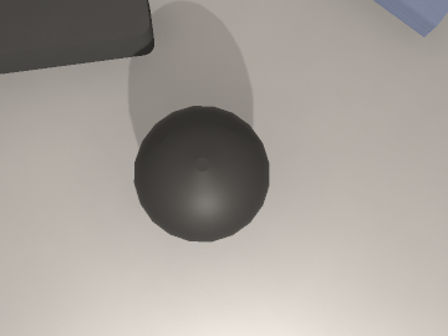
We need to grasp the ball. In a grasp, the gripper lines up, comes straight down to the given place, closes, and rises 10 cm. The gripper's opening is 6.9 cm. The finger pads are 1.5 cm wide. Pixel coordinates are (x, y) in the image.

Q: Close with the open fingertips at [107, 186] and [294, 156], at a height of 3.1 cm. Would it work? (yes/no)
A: yes
